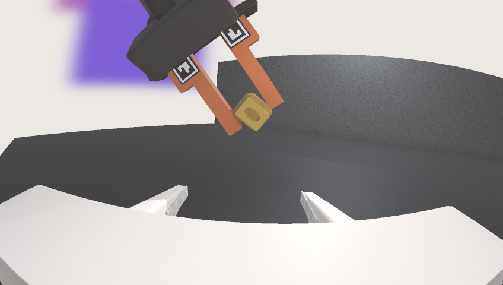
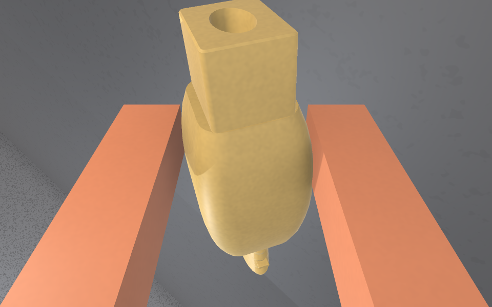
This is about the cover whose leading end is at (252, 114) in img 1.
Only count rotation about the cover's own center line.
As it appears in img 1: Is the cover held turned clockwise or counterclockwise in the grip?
counterclockwise
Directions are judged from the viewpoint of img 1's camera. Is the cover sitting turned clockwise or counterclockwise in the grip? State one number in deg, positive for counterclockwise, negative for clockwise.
17
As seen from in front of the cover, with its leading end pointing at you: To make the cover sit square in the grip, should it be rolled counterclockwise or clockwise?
clockwise
